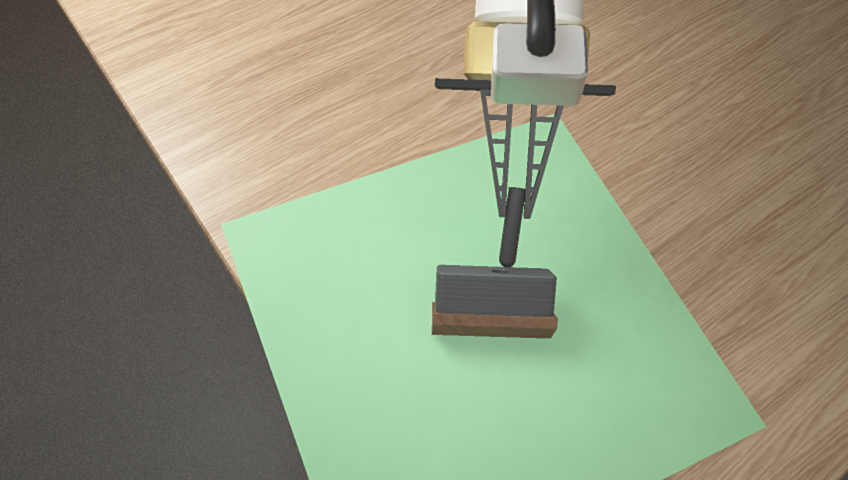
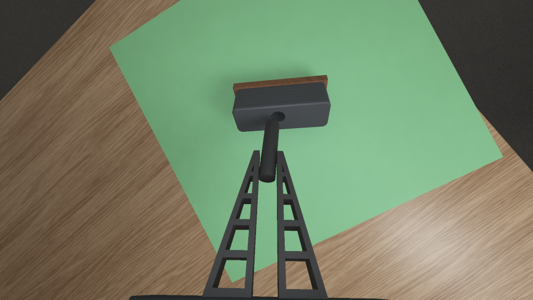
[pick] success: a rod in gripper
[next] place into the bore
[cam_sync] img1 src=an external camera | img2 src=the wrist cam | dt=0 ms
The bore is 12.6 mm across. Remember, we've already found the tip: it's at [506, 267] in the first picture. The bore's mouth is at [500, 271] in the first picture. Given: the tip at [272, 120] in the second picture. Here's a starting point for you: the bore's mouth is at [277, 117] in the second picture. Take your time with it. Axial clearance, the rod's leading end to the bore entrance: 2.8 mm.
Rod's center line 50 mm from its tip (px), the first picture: [515, 198]
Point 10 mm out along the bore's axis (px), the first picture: [500, 257]
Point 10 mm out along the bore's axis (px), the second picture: [277, 125]
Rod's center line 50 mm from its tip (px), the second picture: [267, 169]
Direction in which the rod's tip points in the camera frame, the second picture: [0.09, -0.81, 0.58]
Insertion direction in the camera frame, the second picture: [0.01, -0.80, 0.60]
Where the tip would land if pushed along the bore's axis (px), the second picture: [272, 118]
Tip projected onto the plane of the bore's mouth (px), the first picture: [506, 271]

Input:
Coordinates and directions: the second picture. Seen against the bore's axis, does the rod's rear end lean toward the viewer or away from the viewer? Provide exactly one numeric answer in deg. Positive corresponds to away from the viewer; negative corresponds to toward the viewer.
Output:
1

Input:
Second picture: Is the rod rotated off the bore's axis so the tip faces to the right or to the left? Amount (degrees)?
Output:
Right, 4 deg

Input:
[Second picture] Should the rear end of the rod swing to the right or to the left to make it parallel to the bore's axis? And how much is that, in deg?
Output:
Right, 4 deg

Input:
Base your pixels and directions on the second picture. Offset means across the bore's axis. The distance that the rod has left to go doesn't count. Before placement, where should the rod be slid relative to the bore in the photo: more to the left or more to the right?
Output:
It should be slid more to the right.

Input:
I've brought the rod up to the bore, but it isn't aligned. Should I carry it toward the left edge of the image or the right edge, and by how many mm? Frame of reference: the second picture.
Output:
The right edge, 4.4 mm
